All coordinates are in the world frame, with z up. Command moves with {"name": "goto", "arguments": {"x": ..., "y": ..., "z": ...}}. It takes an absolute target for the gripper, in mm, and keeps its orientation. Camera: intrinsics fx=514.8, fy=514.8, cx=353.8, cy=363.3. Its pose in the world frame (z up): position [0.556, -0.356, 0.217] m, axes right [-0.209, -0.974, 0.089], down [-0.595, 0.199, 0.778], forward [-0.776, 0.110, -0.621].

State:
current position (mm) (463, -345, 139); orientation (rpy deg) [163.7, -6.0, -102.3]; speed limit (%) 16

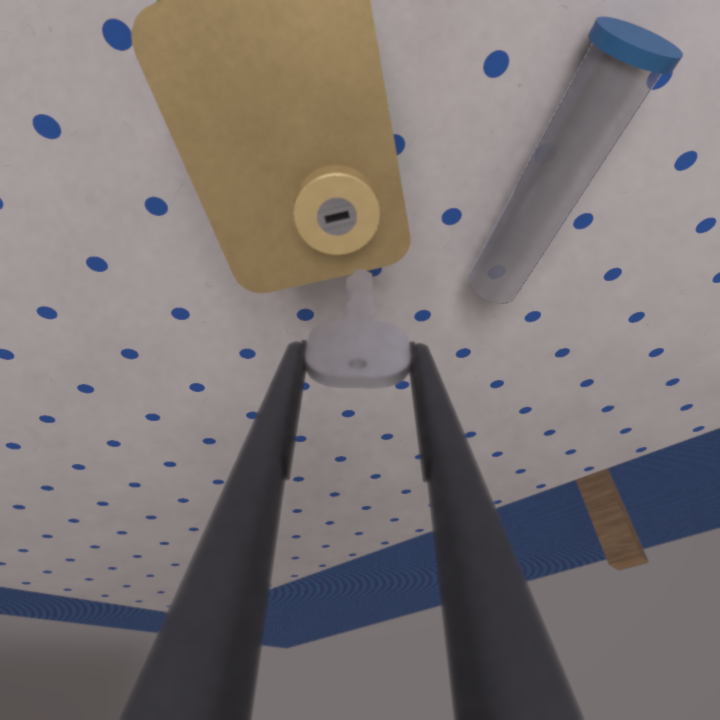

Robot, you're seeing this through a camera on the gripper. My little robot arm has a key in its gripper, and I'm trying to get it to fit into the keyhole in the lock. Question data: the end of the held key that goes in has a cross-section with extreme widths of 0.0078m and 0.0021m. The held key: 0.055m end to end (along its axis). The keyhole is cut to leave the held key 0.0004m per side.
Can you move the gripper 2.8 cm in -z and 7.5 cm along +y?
{"name": "goto", "arguments": {"x": 463, "y": -270, "z": 111}}
